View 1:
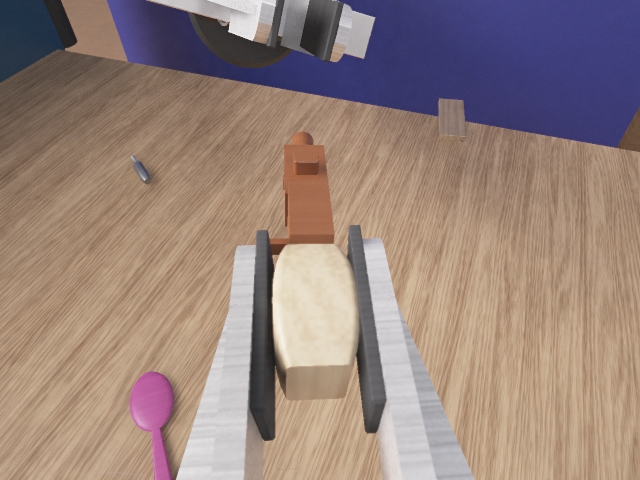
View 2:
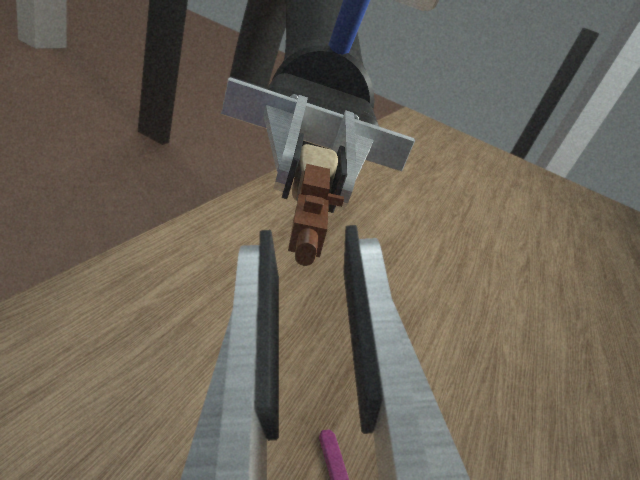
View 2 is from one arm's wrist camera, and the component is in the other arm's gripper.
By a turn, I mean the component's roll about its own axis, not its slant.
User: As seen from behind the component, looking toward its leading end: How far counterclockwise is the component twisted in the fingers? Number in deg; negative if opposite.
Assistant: -5
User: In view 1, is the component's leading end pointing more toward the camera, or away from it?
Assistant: Away
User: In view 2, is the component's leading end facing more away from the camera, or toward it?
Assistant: Toward
